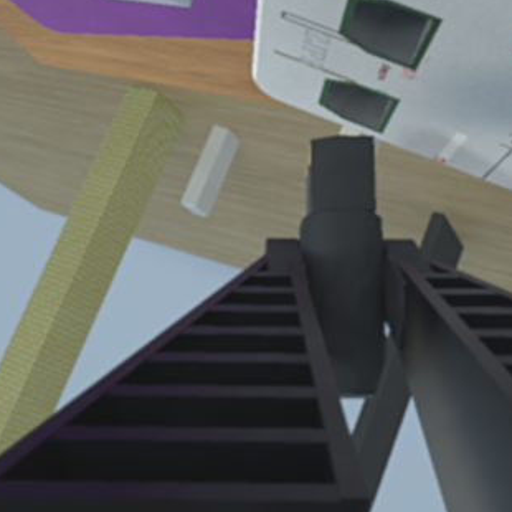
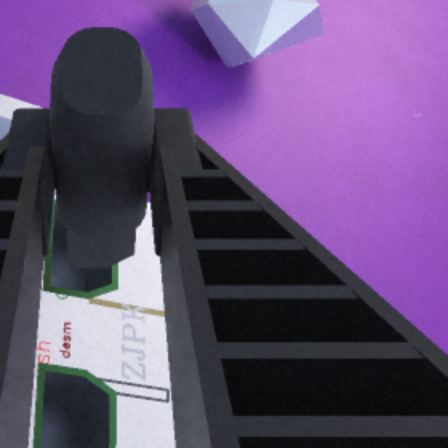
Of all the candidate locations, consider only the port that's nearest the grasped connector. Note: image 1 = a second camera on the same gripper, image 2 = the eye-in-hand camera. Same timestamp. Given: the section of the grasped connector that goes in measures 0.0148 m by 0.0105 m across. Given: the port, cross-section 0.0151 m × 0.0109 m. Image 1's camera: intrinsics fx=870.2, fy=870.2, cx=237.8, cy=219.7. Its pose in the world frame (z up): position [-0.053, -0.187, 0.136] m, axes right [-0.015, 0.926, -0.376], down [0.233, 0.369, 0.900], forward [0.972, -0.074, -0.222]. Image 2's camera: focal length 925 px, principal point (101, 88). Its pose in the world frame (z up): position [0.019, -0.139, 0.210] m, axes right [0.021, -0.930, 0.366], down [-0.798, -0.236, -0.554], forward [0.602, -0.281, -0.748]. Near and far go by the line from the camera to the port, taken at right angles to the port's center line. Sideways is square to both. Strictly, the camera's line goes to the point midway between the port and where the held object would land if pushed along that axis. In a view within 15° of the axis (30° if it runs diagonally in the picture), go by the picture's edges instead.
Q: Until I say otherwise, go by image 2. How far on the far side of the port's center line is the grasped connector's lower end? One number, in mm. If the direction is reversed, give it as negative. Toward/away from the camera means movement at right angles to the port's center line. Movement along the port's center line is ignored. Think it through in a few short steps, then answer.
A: Image 2: tip at (101, 226), port at (82, 250)
Image 1: tip at (338, 149), port at (356, 104)
Let g be the gap along the axis, d the offset away from image 2's camera, and s the offset to the right in image 2
s ≈ 0.0 mm
In image 2 it looks 4.9 mm out along the axis: 0.54 g + 0.84 d = 4.9
In image 1 it looks 8.3 mm out along the axis: 0.92 g + 0.32 d - 0.21 s = 8.3
Solving: g = 9.0 mm, d = 0.0 mm
Answer: 0.0

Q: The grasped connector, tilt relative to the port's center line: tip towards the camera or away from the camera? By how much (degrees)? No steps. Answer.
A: away, 13°

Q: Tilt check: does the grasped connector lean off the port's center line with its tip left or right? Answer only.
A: right
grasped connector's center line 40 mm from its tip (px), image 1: (342, 380)
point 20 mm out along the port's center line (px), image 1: (315, 205)
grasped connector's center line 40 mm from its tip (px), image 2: (101, 81)
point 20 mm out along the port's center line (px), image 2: (127, 195)
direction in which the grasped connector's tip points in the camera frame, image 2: [0.00, 0.59, 0.81]
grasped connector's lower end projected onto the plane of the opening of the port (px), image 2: (82, 249)
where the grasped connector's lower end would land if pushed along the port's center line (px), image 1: (355, 104)

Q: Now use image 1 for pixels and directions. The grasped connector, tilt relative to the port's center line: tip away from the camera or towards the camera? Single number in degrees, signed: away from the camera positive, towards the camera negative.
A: 1
